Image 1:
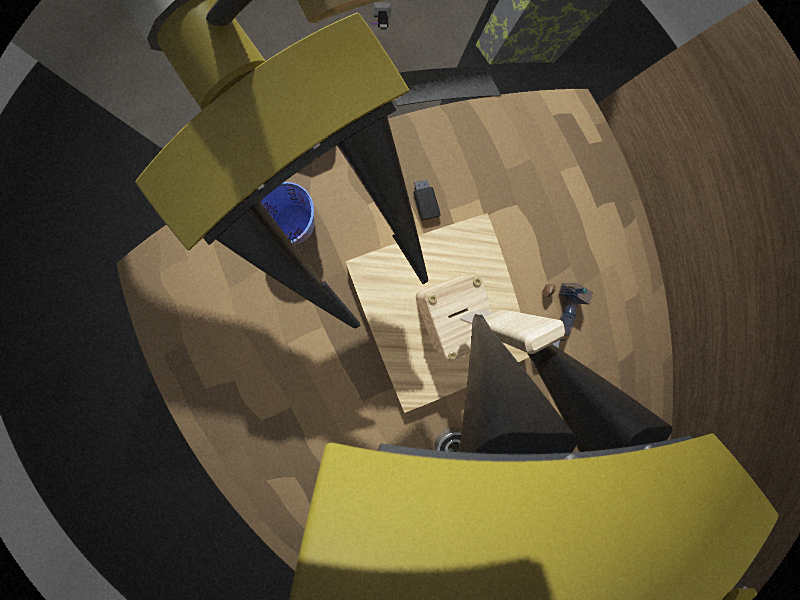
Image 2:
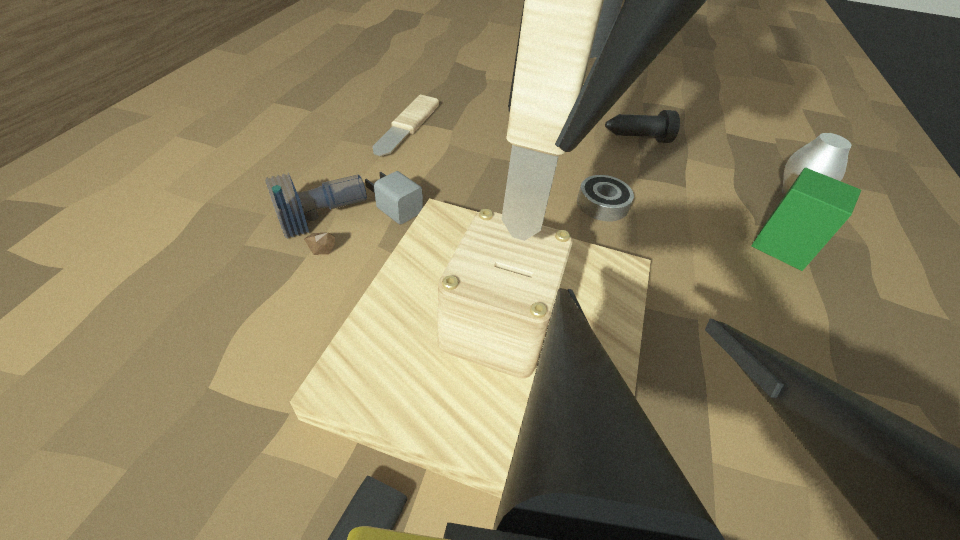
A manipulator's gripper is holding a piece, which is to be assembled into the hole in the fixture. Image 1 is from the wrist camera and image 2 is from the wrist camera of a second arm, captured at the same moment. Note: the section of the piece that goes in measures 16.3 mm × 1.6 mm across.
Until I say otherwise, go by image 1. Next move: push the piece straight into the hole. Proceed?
No. Shift the piece 1 mm down in the image and 1 mm farther from the camera. Then guide it straight in.

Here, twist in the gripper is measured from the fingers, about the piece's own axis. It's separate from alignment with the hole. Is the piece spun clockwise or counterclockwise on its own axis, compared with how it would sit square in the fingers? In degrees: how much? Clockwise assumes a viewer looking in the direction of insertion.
counterclockwise, 32°

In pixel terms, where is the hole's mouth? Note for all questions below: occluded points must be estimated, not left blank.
(458,313)

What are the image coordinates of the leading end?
(466,313)

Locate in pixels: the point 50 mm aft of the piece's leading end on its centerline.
(496,322)

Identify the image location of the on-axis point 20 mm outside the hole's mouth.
(467,316)

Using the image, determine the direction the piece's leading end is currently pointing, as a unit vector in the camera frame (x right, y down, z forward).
[-0.11, -0.04, 0.99]

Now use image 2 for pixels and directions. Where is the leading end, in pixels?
(518,238)

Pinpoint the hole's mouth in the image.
(513,269)

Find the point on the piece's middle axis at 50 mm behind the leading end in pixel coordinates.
(539,128)

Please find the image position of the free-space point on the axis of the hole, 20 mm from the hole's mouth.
(519,237)

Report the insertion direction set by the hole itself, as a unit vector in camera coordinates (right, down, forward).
[-0.07, 0.68, 0.73]

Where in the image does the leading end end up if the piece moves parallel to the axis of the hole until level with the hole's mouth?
(512,272)

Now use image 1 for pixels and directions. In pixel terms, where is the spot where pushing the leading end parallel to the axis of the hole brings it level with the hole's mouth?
(457,311)
